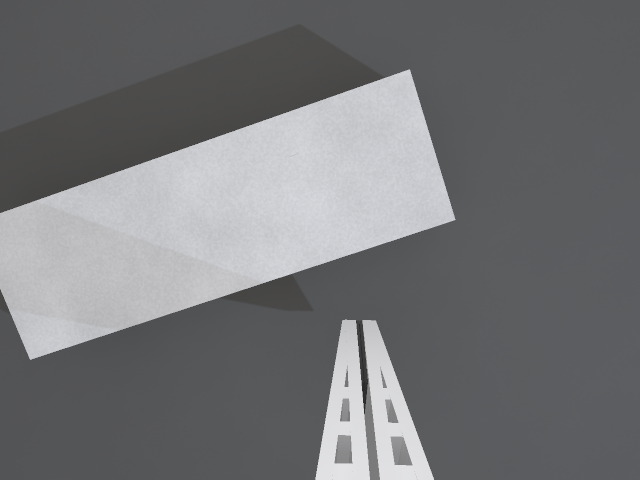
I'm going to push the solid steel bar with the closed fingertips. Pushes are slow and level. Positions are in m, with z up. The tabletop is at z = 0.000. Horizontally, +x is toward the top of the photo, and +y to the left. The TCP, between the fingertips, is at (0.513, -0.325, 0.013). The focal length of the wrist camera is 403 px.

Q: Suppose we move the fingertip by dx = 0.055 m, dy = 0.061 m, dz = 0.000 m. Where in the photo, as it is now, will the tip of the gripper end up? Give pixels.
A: (156, 159)

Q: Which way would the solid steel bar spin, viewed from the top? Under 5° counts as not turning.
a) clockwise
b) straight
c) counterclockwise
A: c

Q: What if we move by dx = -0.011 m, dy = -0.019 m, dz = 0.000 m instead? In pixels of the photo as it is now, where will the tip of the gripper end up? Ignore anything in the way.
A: (418, 371)

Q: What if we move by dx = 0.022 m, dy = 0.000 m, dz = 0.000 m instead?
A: (358, 266)

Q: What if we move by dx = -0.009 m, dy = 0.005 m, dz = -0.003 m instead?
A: (341, 359)

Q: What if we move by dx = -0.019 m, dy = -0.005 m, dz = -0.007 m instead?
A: (369, 382)

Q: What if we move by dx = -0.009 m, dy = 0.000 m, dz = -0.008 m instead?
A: (355, 353)
